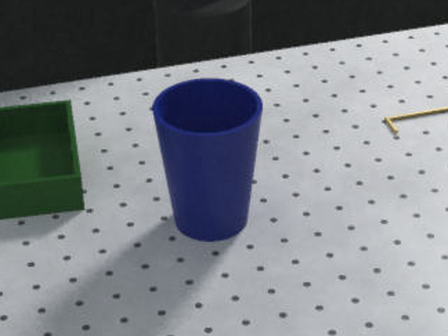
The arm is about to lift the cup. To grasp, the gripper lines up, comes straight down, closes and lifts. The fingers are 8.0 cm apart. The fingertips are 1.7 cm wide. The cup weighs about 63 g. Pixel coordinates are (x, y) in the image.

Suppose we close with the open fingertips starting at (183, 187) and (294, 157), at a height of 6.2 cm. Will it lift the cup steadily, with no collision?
No.
